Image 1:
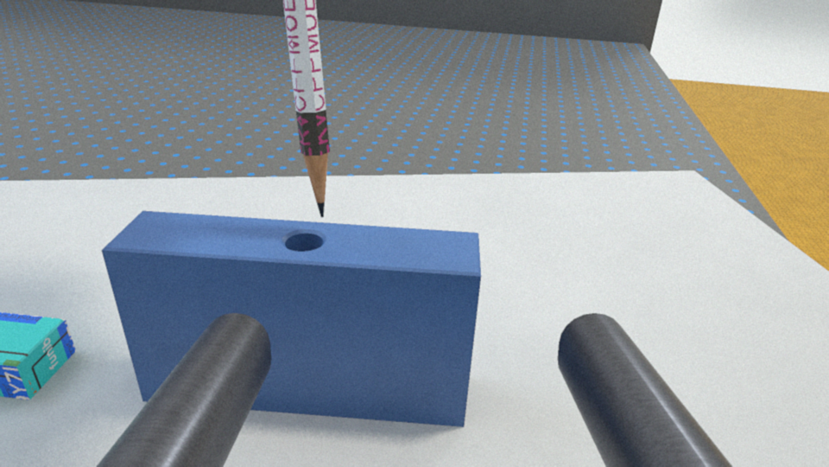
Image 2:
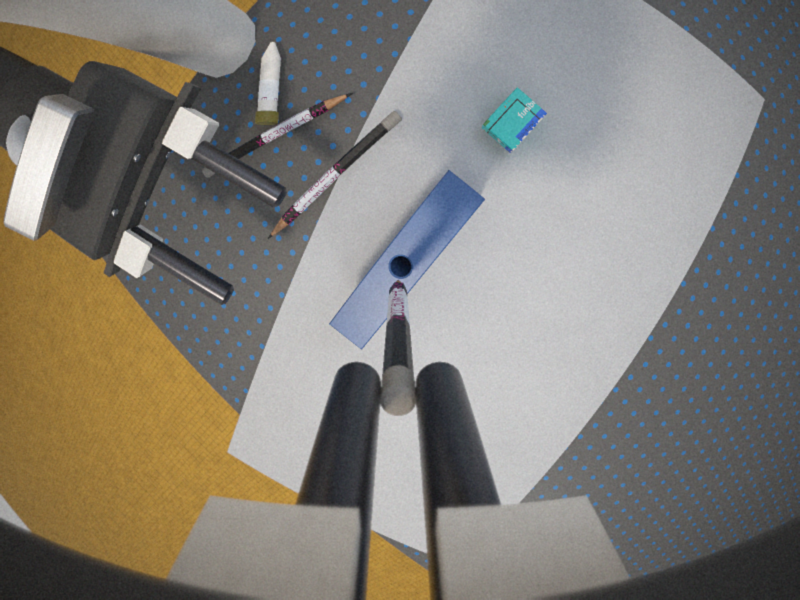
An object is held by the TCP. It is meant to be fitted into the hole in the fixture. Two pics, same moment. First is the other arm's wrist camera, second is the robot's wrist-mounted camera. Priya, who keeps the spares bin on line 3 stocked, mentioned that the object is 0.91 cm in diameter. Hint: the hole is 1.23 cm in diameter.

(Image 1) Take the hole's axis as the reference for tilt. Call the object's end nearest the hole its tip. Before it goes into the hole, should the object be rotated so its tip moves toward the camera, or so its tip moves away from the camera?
It should be rotated so its tip moves away from the camera.
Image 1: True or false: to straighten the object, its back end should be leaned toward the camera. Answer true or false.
true
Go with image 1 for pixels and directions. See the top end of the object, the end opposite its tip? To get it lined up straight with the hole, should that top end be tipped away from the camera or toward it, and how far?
Toward the camera, 8 degrees.
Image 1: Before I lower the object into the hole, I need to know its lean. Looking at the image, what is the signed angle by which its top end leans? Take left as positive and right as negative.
3°
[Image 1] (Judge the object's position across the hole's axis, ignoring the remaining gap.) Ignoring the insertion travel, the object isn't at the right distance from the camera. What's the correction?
Bring it closer to the camera.
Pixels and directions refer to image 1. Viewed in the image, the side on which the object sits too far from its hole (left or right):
Right
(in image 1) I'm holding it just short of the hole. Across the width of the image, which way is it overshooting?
To the right.
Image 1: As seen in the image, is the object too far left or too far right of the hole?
Too far right
